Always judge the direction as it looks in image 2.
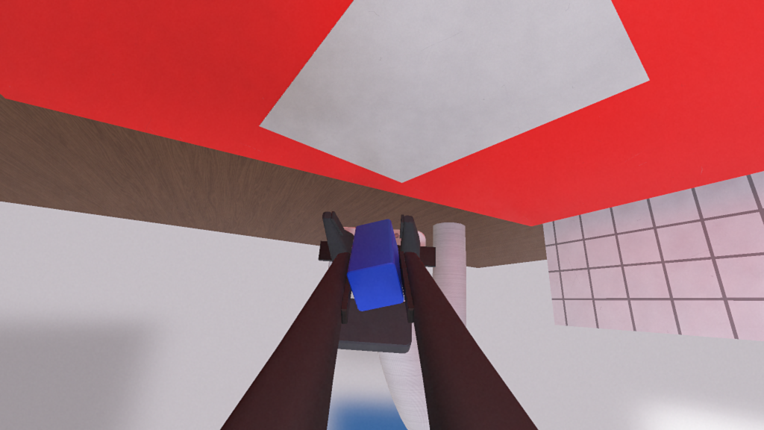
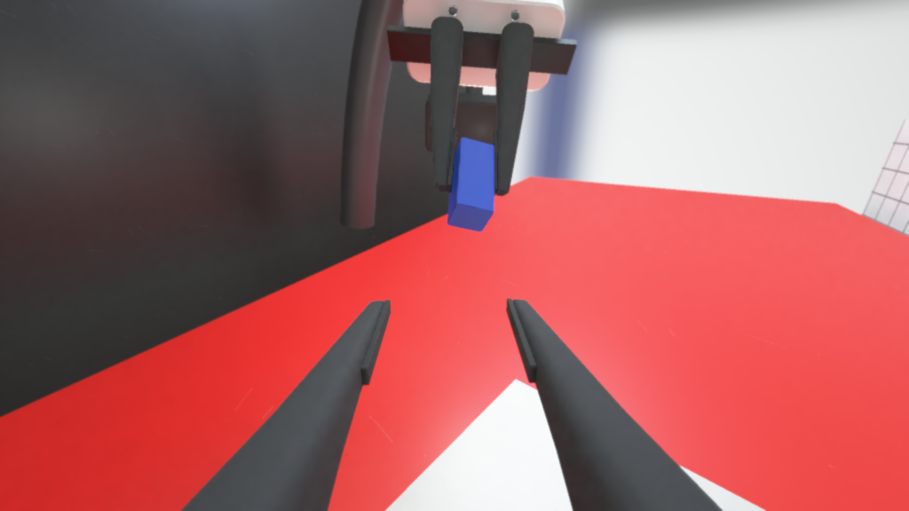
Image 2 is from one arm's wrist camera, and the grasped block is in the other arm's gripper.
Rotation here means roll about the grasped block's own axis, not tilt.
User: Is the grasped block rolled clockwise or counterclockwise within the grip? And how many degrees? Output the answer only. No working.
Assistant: 14 degrees clockwise
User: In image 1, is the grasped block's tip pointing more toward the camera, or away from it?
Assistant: away
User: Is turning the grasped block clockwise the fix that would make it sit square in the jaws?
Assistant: no
